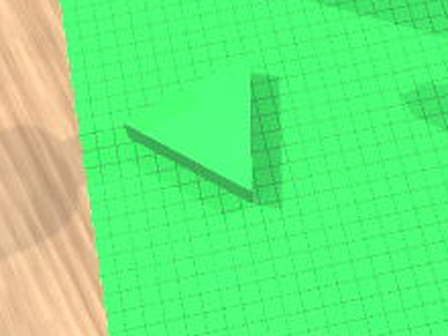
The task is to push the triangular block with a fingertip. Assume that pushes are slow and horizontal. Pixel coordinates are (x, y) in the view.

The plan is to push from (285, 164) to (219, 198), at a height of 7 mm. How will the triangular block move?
It slides, and turns clockwise by about 35° (seen from above).

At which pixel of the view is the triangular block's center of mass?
(209, 129)

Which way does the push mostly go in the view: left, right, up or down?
left
